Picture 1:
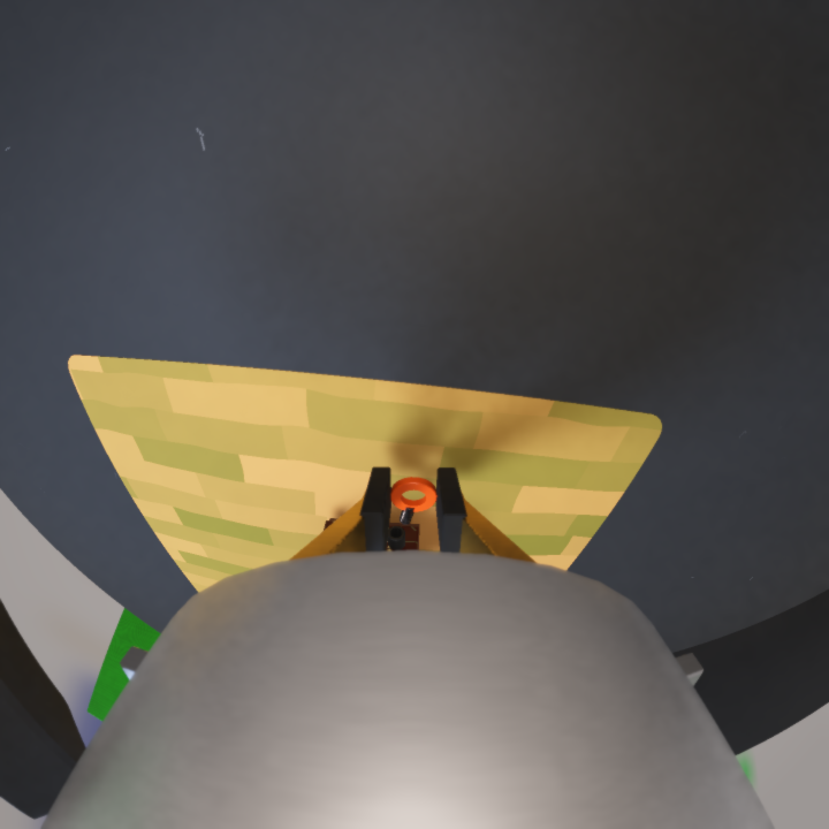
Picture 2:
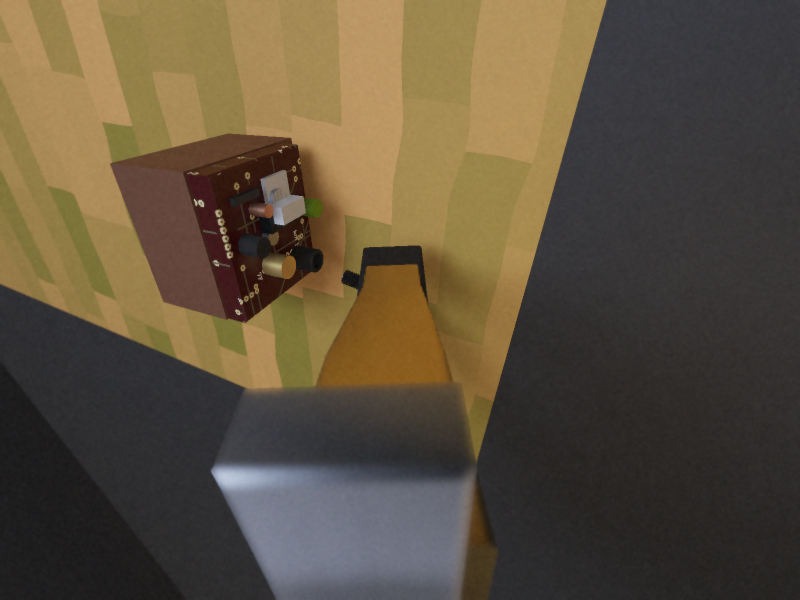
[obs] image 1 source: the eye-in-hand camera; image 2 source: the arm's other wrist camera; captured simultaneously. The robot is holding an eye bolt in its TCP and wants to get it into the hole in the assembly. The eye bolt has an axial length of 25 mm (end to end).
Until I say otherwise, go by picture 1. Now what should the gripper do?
Swing the eye bolt's back end 12° left, pivoting on its leading end. Move the eye bolt 3.9 mm left. Then guide it straight in.
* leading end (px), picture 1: (405, 519)
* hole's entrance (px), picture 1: (396, 532)
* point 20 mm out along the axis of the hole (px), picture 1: (394, 504)
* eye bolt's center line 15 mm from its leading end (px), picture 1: (413, 497)
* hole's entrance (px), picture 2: (317, 261)
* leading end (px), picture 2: (344, 276)
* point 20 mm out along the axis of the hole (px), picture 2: (372, 271)
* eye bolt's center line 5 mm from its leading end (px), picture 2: (358, 281)
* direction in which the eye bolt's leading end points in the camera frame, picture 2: [-0.90, -0.36, 0.23]
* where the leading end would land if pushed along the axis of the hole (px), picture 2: (319, 271)
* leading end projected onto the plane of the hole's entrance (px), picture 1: (405, 532)
